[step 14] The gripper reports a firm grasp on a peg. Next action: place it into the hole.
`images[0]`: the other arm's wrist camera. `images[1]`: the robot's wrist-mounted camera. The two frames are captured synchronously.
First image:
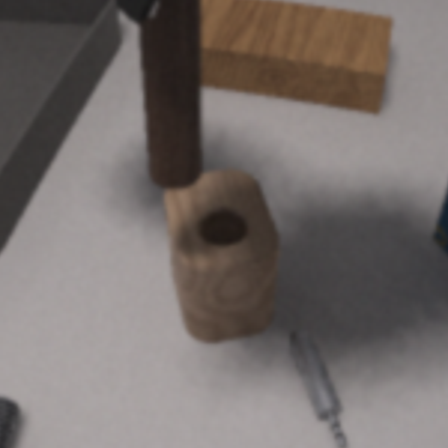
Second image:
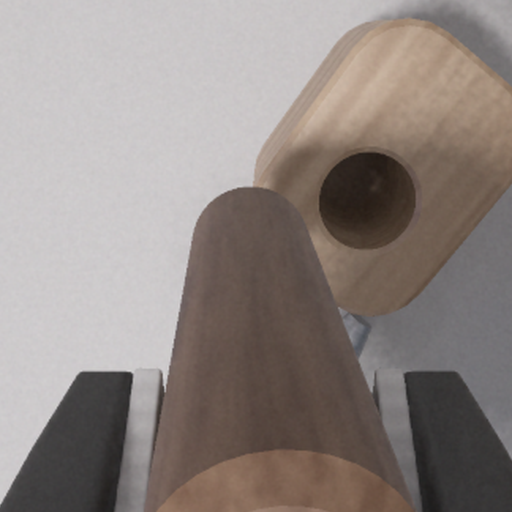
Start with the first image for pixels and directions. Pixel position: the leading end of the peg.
x=175, y=176
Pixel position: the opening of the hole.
x=222, y=226
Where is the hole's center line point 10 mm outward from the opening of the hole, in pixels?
x=222, y=205
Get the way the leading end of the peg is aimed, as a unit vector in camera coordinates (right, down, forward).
[0.00, 0.66, 0.75]
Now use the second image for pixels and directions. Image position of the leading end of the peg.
x=250, y=242
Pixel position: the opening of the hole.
x=367, y=202
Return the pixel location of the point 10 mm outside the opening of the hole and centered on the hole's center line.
x=374, y=213
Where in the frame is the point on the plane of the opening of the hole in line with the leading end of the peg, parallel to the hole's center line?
x=254, y=197
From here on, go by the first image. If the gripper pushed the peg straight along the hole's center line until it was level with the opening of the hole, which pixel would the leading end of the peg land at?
x=182, y=257
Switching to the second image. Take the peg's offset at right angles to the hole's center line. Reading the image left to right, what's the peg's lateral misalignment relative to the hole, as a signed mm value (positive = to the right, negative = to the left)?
-19.4 mm
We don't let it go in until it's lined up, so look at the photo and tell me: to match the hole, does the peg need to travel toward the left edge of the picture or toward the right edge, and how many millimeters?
Toward the right edge, 19.4 mm
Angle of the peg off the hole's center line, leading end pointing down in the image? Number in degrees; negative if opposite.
0.1
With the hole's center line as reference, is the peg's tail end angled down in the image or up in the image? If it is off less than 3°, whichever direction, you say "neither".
neither
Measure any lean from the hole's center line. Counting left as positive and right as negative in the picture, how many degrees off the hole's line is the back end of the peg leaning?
-2.2°
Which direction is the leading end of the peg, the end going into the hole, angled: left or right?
left
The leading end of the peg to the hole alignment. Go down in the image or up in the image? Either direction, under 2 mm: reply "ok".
ok
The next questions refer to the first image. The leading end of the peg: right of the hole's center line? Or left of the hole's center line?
Left
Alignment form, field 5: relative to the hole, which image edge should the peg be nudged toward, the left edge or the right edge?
Right edge
